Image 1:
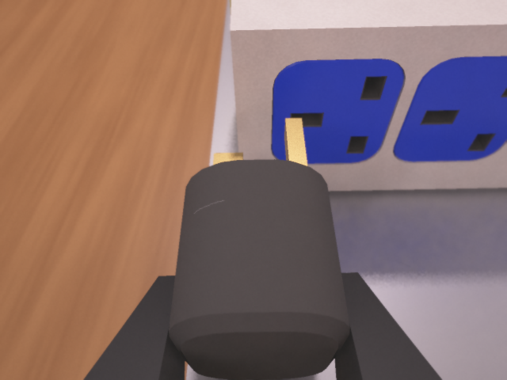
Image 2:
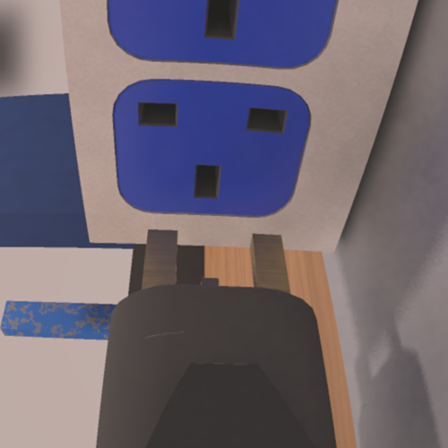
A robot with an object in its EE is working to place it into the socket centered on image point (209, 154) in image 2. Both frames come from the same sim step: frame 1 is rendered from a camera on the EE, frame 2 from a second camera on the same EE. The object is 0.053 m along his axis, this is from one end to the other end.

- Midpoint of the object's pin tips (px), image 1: (255, 155)
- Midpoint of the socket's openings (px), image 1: (332, 119)
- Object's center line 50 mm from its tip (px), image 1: (259, 341)
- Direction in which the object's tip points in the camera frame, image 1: [-0.01, -0.80, 0.60]
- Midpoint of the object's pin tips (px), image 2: (211, 266)
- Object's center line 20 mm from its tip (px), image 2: (212, 339)
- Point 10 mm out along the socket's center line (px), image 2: (210, 183)
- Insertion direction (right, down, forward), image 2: [-0.01, -0.80, 0.60]
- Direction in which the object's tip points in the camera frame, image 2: [-0.01, -0.80, 0.60]
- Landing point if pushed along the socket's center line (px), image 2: (210, 230)
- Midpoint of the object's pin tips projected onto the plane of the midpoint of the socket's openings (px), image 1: (255, 125)
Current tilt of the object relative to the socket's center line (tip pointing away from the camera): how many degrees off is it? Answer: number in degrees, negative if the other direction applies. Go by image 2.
0.0
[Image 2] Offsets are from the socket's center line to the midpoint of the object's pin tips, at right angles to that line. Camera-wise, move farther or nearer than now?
Nearer
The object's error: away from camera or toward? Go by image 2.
Away from the camera.
